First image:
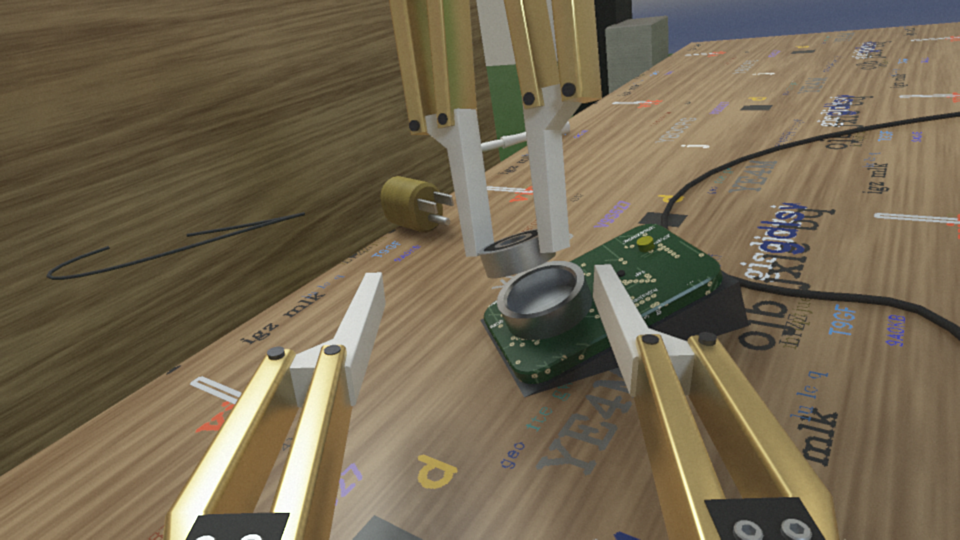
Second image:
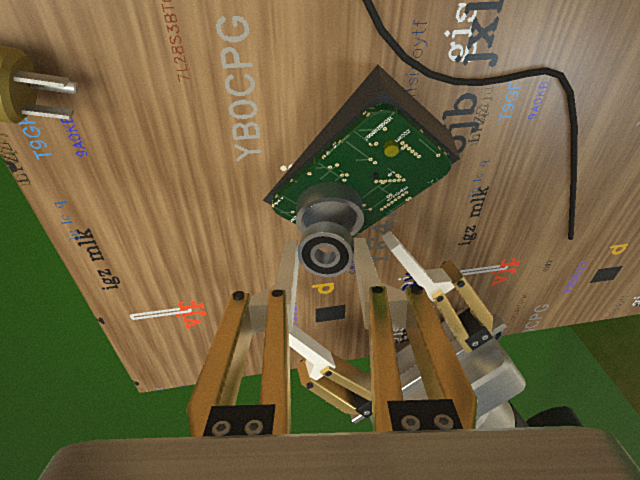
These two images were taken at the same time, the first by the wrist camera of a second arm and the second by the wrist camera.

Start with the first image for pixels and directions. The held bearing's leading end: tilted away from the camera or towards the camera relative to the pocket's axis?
Towards
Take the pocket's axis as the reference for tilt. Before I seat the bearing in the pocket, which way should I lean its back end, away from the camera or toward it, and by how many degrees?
Toward the camera, by 18 degrees.
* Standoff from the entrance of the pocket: 13.8 mm
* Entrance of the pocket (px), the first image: (539, 288)
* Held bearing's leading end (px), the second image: (327, 244)
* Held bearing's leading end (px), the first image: (521, 264)
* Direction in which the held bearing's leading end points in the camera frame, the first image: [0.33, 0.93, 0.18]
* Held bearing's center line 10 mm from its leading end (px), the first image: (513, 240)
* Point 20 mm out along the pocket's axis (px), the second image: (331, 251)
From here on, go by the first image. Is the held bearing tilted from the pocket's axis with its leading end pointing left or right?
Left
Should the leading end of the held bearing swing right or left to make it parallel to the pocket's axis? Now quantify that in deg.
Right, 4 degrees
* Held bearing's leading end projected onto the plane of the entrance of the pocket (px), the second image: (326, 224)
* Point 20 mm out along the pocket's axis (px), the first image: (522, 247)
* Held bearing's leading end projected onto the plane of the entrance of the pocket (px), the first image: (533, 292)
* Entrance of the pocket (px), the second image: (329, 221)
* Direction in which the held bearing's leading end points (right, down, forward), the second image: [0.12, -0.57, 0.81]
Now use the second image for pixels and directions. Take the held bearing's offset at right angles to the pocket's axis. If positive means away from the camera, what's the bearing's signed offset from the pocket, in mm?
+2.3 mm
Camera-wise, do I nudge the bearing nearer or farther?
nearer
